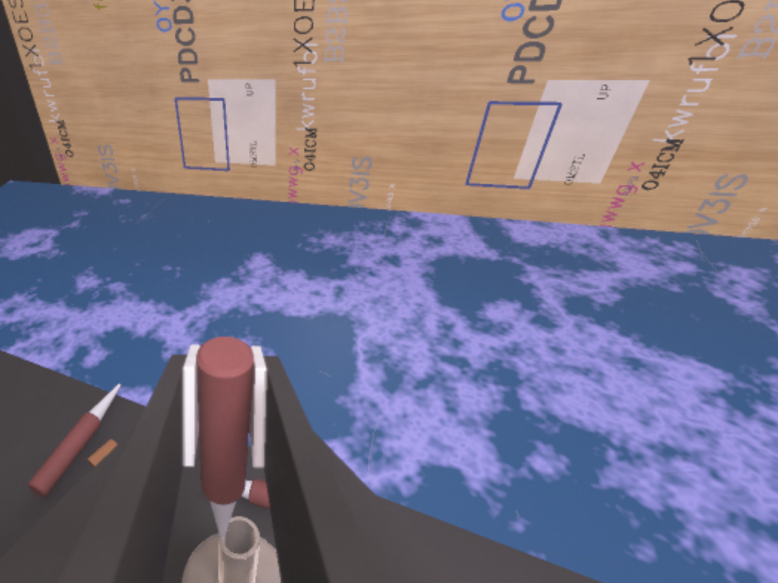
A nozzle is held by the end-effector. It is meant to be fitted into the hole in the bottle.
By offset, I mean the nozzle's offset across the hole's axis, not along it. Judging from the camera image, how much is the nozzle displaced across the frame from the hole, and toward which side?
5.4 mm toward the left
